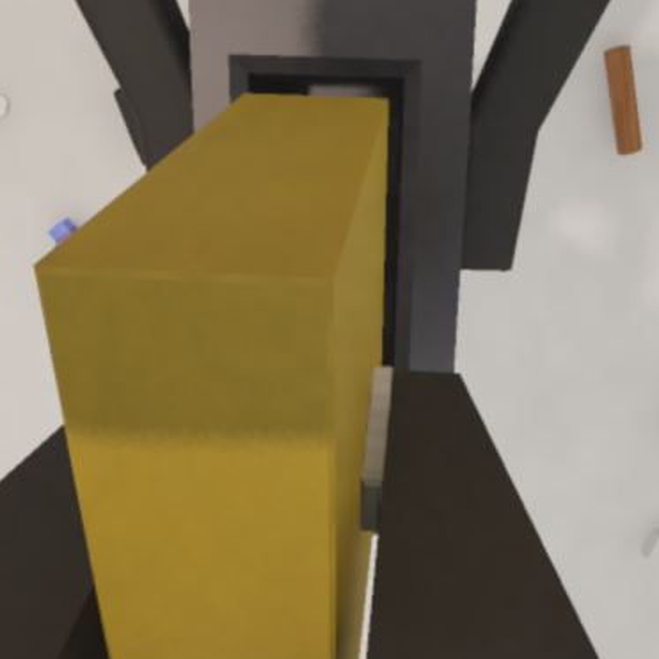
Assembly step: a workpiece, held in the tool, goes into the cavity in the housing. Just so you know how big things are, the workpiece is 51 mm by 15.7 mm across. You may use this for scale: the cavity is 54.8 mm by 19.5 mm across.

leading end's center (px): [319, 313]
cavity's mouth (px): [324, 296]
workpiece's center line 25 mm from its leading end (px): [288, 412]
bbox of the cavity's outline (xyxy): [245, 72, 405, 486]
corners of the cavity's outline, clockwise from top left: [245, 72], [405, 77], [390, 486], [255, 482]
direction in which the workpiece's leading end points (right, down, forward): [0.06, -0.50, 0.86]
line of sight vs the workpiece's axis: 24°
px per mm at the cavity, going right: 7.5
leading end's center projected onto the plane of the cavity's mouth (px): [323, 299]
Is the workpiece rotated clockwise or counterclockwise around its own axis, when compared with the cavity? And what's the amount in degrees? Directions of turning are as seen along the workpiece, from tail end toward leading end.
0°
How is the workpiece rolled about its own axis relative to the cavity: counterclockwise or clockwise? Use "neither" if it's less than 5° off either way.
neither
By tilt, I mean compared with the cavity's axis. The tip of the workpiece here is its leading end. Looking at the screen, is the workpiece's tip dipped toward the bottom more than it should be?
No
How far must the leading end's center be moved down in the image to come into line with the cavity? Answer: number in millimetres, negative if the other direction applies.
0
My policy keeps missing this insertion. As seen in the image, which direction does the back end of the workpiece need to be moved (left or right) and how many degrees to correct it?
Right, 3 degrees
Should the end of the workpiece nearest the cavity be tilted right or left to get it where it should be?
left
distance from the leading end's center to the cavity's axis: 0 mm
